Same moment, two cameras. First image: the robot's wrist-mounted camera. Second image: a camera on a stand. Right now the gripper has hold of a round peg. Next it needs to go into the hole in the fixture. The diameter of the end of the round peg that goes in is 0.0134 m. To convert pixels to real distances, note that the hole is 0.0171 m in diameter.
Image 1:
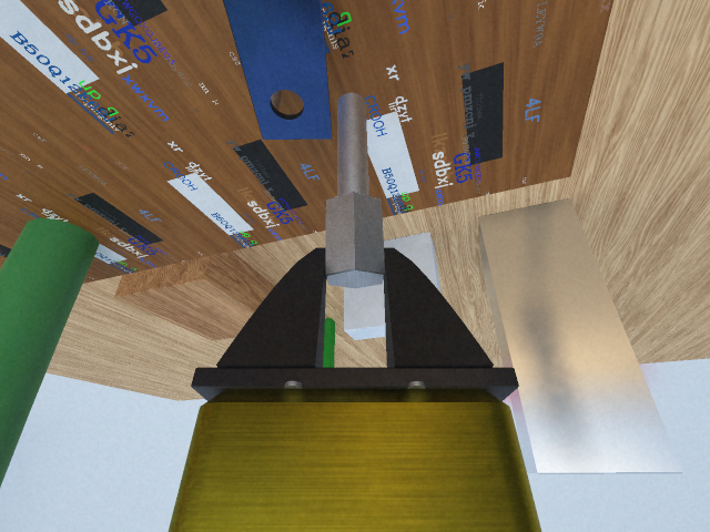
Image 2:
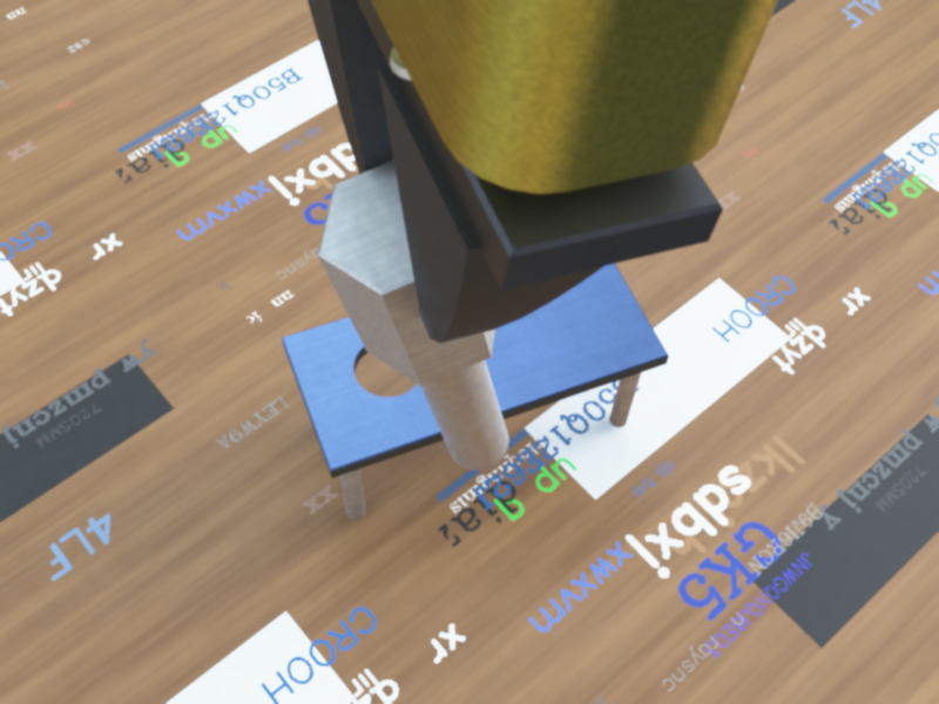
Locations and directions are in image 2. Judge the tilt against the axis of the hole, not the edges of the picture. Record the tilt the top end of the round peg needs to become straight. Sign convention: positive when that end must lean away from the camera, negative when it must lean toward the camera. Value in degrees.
4.5°
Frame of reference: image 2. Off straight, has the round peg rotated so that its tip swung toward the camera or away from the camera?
Away from the camera
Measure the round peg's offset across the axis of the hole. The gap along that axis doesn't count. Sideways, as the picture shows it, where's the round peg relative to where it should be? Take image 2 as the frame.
Too far right
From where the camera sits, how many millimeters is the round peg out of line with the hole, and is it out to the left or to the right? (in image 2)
20.7 mm, to the right
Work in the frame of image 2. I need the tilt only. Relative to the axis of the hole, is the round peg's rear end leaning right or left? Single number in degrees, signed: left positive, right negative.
+10.2
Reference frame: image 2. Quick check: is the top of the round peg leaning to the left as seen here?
Yes.
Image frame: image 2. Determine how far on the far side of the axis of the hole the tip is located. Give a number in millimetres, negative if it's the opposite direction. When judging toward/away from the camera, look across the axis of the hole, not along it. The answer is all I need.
-27.8
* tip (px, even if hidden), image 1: (351,101)
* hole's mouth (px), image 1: (287,105)
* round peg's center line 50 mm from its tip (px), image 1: (353,194)
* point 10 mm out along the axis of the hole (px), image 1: (285,118)
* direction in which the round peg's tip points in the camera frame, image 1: [-0.02, -0.94, 0.33]
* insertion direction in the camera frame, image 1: [-0.01, -0.86, 0.50]
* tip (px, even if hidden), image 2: (479,444)
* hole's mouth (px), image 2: (388,366)
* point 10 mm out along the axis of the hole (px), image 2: (387,344)
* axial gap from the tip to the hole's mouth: 12.0 mm
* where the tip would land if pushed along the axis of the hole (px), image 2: (477,468)
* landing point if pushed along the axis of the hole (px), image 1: (351,86)
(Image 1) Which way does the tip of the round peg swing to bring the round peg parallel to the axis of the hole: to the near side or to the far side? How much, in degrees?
far side, 10.8 degrees
